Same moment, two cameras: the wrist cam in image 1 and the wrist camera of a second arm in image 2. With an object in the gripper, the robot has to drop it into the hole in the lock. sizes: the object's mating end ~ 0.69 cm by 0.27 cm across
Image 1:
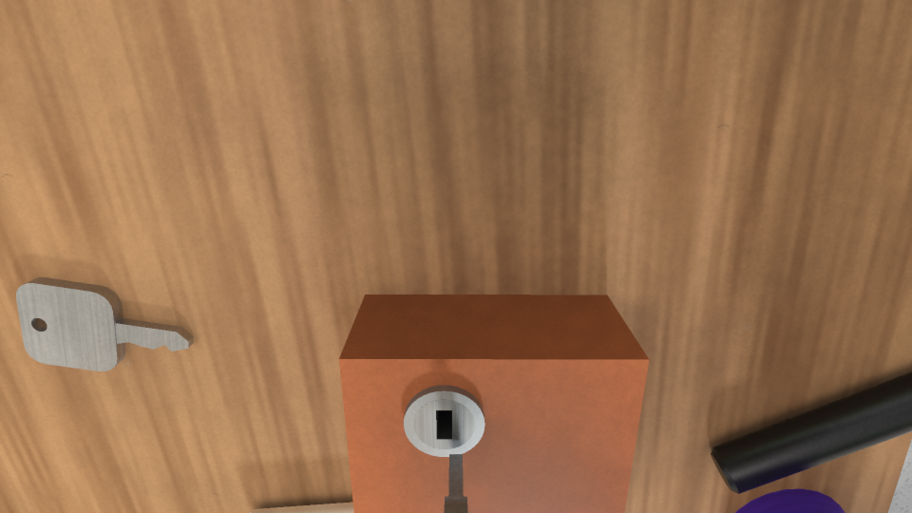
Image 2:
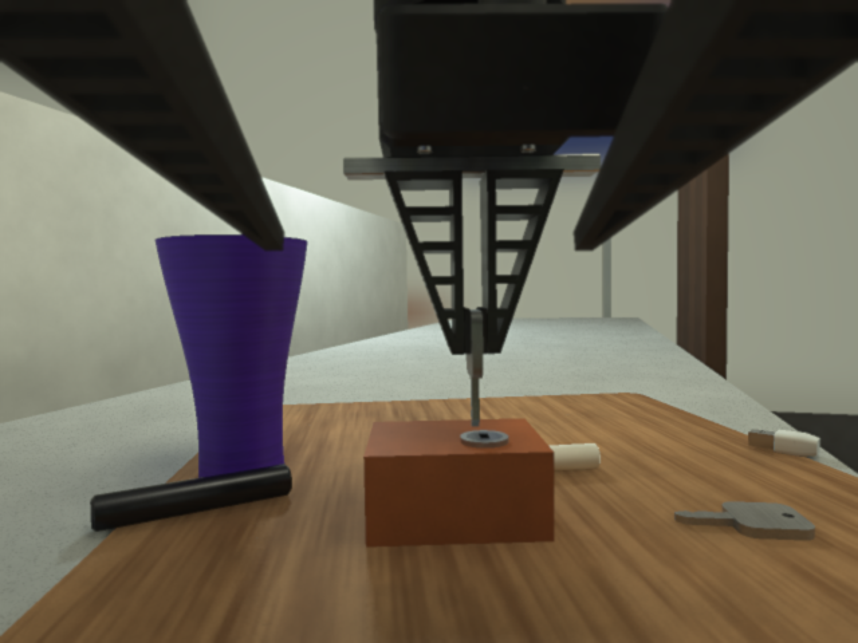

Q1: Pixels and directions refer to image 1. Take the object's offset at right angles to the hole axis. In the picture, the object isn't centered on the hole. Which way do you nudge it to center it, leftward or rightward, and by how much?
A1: Leftward, 3 mm

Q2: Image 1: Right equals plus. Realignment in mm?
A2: -3 mm

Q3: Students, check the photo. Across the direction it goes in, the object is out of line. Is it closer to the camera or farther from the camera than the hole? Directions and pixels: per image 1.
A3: Farther

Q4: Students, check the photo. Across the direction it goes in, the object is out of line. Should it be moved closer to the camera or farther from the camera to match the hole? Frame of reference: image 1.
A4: Closer
